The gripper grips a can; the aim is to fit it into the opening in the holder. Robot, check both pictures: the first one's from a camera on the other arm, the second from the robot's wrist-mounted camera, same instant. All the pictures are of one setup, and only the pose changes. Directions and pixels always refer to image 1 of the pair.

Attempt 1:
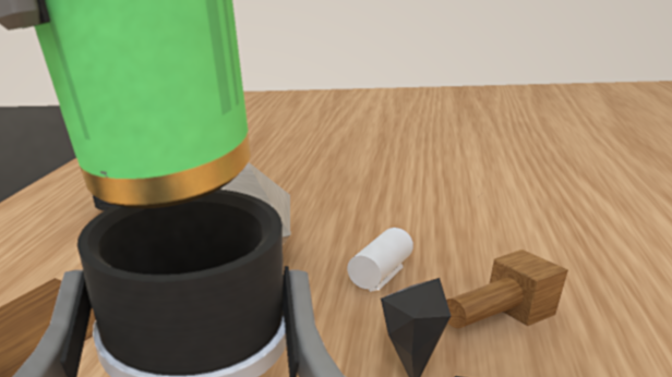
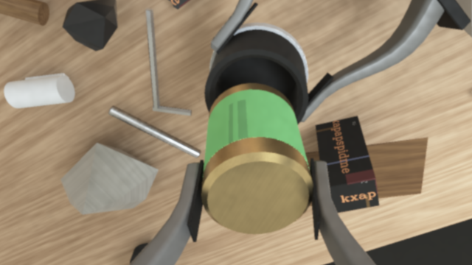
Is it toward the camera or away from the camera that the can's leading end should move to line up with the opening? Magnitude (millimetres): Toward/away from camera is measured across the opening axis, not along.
Toward, 3.9 mm
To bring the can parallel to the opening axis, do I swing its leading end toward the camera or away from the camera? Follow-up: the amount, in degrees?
Toward, 3°
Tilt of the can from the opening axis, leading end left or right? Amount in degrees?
Right, 5°
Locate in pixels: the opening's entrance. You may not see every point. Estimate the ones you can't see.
(180, 227)

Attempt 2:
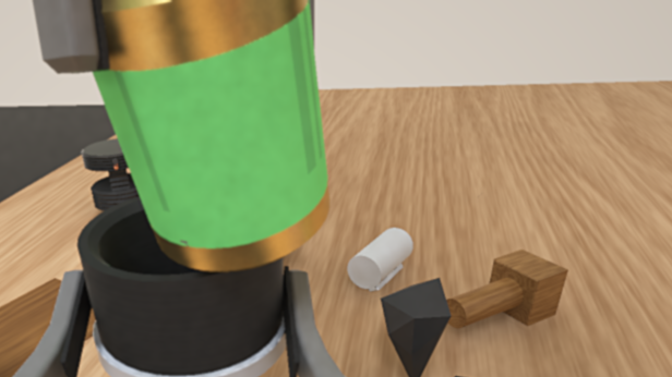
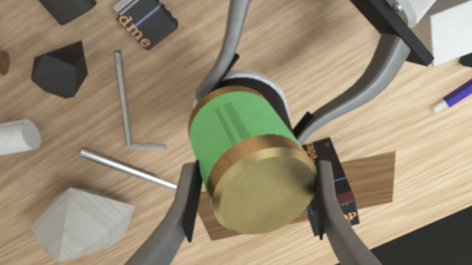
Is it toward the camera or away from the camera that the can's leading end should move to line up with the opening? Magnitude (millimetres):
Away, 8.6 mm
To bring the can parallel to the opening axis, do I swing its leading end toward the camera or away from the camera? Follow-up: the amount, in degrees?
Toward, 9°
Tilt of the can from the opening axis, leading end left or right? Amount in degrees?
Right, 9°
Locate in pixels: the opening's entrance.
(180, 227)

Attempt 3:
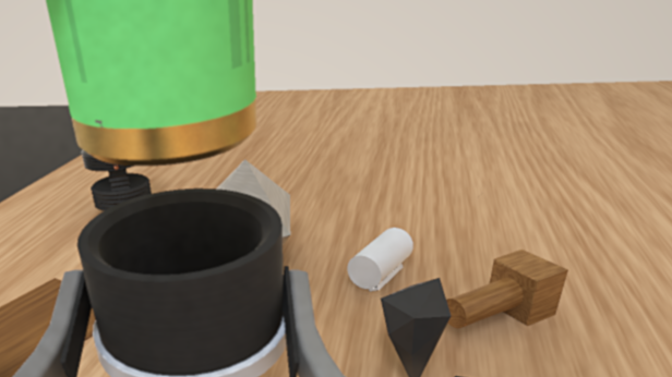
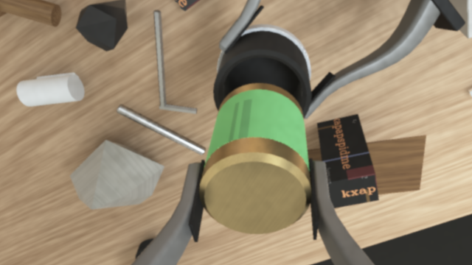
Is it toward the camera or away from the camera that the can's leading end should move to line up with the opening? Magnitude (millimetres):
0.0 mm
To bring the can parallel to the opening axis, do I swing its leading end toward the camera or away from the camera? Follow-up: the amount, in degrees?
0°
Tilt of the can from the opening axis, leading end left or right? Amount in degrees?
0°
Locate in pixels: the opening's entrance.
(180, 227)

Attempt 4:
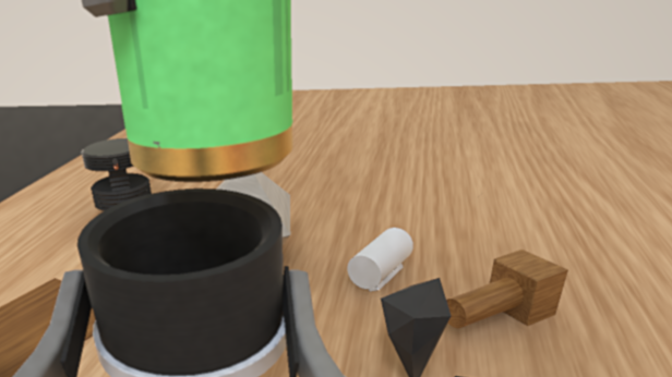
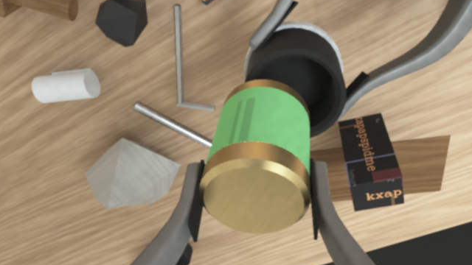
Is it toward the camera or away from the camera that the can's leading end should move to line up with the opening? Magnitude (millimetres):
Toward, 8.7 mm
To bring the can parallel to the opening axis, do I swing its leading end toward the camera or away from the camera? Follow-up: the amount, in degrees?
Away, 4°
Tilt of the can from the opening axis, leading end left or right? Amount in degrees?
0°
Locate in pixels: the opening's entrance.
(180, 227)
